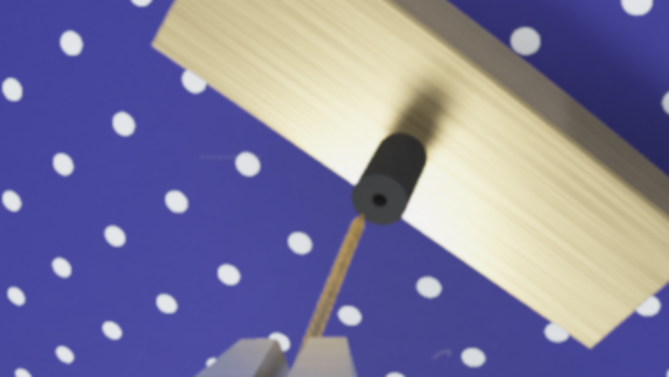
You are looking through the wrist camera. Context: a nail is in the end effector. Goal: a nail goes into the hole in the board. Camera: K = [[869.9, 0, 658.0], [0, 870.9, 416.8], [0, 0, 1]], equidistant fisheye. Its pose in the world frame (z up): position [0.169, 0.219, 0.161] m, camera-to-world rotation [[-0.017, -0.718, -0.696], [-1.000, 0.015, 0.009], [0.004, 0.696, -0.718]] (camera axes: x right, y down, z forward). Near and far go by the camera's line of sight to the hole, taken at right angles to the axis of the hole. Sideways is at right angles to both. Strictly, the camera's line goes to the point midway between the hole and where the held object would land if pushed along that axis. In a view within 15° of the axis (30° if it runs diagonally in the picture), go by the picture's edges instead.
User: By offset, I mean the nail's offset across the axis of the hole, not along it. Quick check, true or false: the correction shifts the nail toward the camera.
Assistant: False

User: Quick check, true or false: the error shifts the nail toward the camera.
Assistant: True

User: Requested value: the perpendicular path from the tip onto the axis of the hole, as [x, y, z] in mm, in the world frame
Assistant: [-3.3, 0.5, 0.0]

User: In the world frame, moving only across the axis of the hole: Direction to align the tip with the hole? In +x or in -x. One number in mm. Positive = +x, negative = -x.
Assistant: -3.3

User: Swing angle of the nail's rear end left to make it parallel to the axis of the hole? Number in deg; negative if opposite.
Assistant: 2

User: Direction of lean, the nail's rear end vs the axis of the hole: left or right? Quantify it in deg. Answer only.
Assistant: Right, 2°
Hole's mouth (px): (379, 200)
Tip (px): (362, 214)
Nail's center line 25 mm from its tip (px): (323, 310)
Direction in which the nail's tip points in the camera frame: [-0.04, -0.71, 0.71]
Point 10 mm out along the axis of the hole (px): (364, 231)
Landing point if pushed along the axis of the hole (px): (378, 183)
